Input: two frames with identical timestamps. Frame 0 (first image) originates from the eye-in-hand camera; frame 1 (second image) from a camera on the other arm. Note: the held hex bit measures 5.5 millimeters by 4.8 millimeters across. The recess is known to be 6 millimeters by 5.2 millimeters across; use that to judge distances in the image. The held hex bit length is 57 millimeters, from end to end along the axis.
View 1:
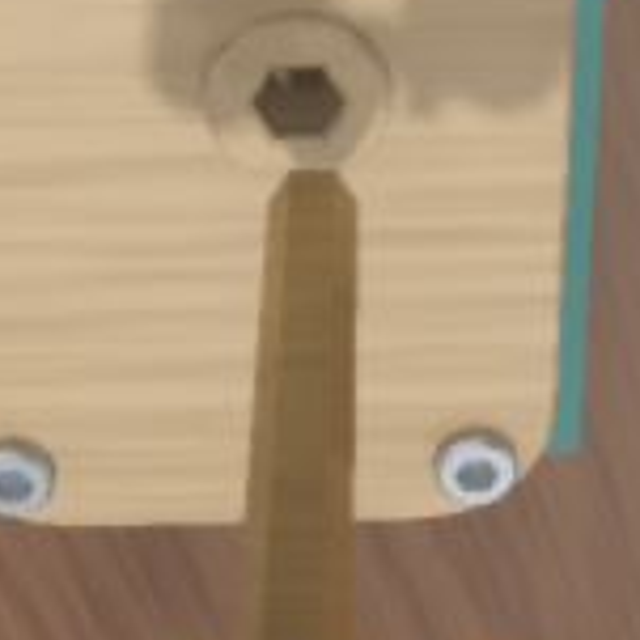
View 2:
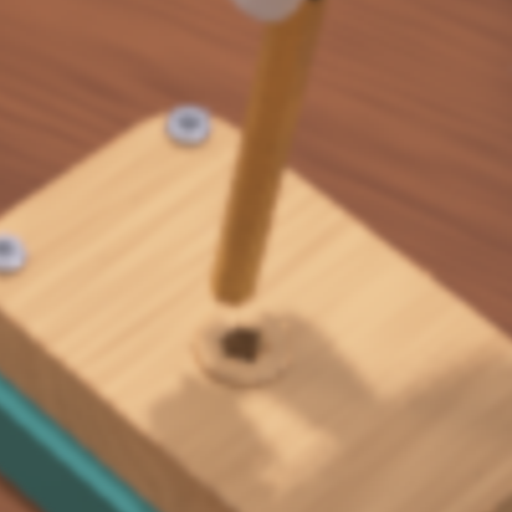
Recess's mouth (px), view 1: (298, 106)
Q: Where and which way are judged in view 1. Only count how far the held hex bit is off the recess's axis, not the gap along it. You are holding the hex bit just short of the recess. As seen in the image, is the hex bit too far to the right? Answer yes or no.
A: Yes
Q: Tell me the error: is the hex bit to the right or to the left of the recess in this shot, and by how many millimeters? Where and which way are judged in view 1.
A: To the right, 0.7 millimeters
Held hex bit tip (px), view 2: (230, 293)
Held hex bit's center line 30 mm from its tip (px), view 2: (278, 86)
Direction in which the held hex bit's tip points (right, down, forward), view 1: [0.03, -0.50, 0.87]
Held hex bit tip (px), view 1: (313, 199)
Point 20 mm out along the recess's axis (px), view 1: (304, 289)
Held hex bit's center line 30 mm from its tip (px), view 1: (299, 515)
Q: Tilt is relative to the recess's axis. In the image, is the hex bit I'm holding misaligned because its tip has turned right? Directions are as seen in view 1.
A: Yes
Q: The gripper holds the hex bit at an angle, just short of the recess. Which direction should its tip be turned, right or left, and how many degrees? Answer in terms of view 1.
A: Left, 3 degrees
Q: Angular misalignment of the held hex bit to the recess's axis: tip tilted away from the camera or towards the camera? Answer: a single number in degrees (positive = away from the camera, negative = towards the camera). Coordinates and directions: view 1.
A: 1
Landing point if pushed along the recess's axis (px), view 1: (311, 141)
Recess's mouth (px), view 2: (243, 341)
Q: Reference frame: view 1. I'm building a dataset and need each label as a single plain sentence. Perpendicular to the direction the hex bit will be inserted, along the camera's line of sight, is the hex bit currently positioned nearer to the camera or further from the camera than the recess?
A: It is positioned further from the camera.
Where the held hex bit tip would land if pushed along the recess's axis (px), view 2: (224, 332)
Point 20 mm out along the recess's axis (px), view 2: (266, 219)
